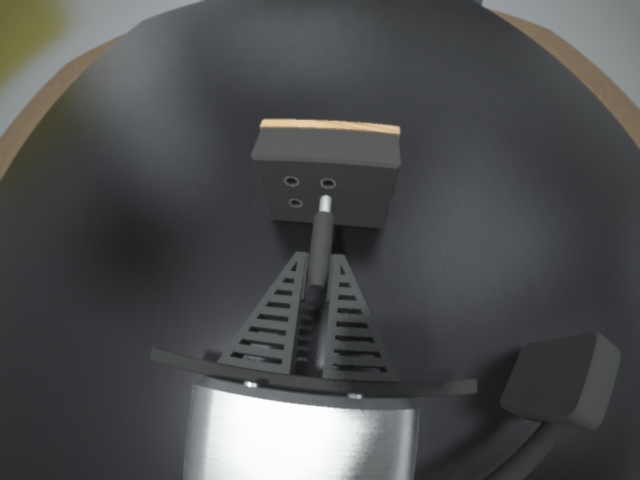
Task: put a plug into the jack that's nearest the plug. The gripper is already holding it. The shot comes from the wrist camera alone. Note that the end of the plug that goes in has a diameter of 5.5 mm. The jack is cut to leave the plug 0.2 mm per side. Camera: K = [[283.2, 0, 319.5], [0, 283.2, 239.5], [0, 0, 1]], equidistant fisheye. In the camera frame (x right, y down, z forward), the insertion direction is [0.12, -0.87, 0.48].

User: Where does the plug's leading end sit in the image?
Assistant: [326, 197]
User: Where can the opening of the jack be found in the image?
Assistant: [328, 183]
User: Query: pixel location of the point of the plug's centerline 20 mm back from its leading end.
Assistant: [322, 233]
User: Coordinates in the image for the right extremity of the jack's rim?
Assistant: [333, 184]
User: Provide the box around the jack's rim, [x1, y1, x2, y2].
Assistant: [322, 179, 333, 187]
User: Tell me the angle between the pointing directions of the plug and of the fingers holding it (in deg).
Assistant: 0°
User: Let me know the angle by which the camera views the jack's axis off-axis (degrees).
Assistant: 50°
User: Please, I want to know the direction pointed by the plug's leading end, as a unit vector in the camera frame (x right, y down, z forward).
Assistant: [0.09, -0.88, 0.47]
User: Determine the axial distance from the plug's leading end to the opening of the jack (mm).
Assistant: 9 mm
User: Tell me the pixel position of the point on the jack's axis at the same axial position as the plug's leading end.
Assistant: [326, 197]
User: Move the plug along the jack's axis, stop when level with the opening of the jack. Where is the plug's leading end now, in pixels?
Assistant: [327, 184]
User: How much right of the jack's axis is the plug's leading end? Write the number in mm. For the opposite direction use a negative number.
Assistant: 0
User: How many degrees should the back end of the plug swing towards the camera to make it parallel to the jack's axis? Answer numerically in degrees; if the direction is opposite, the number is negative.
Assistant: 1
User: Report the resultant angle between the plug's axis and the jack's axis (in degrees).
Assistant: 2°
